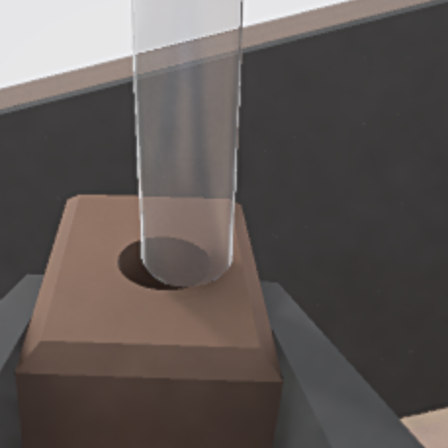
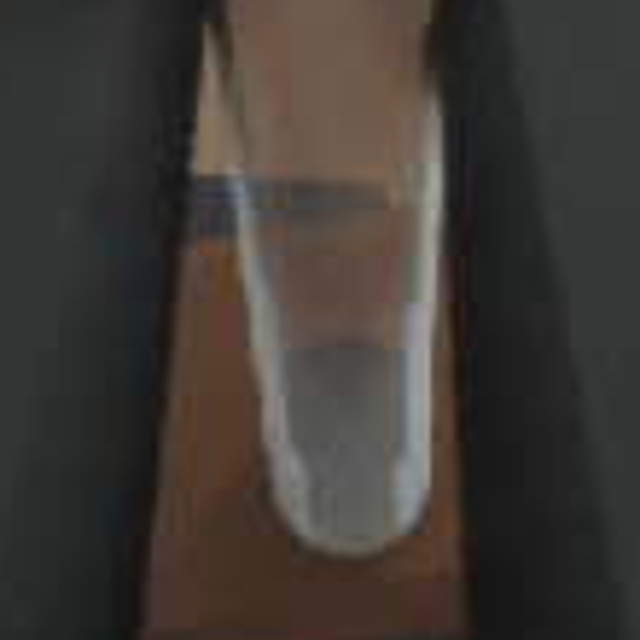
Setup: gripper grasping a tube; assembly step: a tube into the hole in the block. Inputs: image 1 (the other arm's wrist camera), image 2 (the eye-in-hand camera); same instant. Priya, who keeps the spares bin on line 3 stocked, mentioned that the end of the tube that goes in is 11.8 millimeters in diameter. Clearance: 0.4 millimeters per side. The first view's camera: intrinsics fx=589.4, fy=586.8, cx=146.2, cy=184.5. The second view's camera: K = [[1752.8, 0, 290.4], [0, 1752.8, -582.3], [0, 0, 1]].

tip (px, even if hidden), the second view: [349, 467]
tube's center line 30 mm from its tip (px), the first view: [186, 37]
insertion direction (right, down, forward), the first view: [-0.02, 0.89, 0.46]
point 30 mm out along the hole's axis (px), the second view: [360, 263]
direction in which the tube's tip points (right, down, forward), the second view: [0.04, 0.76, 0.65]
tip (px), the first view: [186, 261]

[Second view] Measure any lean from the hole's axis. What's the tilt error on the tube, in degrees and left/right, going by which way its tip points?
3° right

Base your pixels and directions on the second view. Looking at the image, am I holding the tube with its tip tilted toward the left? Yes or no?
No
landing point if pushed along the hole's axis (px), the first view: [186, 264]
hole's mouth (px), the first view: [164, 261]
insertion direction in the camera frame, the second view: [0.00, 0.73, 0.68]
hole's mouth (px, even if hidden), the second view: [348, 424]
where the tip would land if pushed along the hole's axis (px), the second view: [349, 469]
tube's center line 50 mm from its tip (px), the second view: [332, 127]

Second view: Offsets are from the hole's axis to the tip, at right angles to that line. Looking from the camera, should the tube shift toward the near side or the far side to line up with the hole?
Far side

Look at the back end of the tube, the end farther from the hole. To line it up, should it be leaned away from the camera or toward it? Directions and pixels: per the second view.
Toward it

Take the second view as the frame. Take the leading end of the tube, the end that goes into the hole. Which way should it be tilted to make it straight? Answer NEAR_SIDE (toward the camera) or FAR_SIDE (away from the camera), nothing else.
FAR_SIDE

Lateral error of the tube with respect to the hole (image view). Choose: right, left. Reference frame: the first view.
Right
